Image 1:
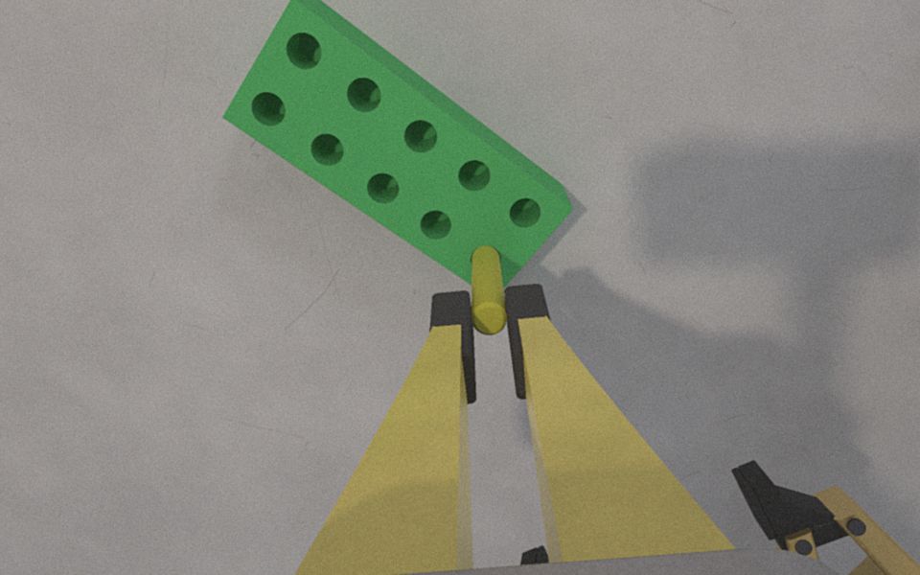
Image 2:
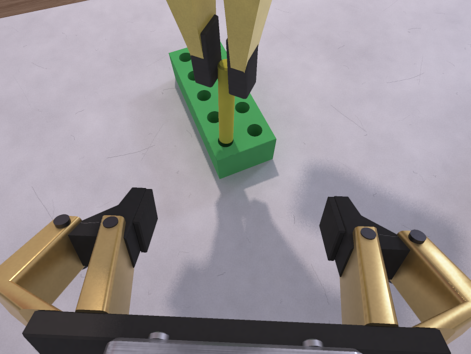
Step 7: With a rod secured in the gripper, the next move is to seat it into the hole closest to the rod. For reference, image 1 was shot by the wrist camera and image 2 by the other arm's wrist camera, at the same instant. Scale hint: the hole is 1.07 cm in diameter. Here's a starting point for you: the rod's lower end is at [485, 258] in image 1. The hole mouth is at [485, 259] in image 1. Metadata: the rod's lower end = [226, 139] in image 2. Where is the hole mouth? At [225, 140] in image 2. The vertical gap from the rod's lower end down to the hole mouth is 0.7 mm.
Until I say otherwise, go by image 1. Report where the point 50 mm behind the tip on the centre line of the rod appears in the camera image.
[488, 308]
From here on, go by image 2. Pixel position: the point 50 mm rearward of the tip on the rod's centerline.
[226, 77]
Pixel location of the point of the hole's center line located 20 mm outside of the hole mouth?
[224, 122]
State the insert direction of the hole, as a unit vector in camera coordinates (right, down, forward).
[0.02, 0.44, 0.90]
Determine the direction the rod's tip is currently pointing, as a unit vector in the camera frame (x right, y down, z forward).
[-0.03, 0.56, 0.83]
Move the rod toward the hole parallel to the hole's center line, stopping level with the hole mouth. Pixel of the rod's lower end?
[226, 139]
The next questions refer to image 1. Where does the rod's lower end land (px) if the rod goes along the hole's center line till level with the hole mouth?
[485, 257]
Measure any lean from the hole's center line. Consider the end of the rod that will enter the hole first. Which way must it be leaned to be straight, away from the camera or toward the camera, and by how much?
Toward the camera, 8°
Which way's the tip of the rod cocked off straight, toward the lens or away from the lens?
Away
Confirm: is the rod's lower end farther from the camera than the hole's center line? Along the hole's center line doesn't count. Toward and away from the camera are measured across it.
No
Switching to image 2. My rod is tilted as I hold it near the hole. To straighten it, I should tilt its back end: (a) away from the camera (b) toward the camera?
b
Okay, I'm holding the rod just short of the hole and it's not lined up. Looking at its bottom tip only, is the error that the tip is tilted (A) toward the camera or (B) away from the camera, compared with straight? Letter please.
A
